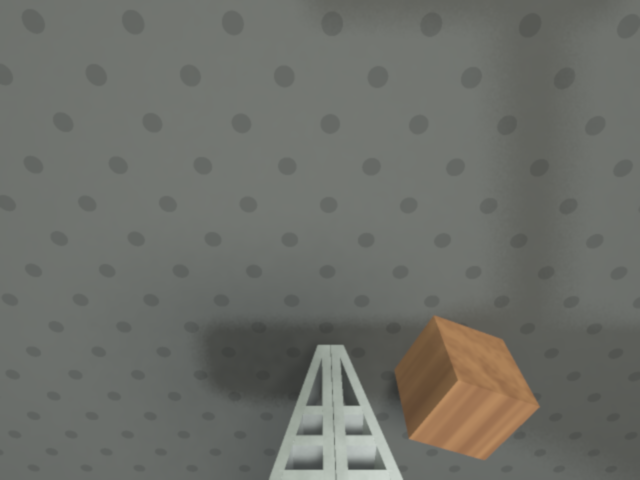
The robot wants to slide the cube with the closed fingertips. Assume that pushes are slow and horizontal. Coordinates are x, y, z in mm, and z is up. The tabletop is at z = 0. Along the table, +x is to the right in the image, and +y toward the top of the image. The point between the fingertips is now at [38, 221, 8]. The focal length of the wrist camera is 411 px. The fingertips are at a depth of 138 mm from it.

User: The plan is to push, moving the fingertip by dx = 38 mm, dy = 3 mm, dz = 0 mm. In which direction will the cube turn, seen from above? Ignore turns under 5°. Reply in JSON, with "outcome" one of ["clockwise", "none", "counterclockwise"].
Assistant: {"outcome": "clockwise"}

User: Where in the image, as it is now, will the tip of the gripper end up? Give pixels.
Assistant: [444, 351]

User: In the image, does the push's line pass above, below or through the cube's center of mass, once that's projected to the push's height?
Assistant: Above it

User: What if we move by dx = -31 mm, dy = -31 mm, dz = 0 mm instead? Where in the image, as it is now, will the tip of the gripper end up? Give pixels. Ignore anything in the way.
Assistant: [245, 418]

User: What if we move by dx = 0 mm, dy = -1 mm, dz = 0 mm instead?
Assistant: [330, 358]

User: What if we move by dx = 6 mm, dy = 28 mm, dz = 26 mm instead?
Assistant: [358, 351]
